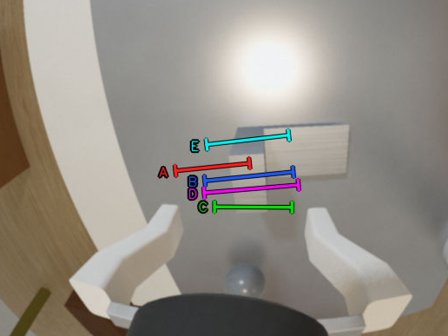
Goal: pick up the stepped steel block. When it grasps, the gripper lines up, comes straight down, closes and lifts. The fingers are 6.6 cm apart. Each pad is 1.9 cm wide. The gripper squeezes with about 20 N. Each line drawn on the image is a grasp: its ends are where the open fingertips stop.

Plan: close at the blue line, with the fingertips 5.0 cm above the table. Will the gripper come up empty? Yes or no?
No
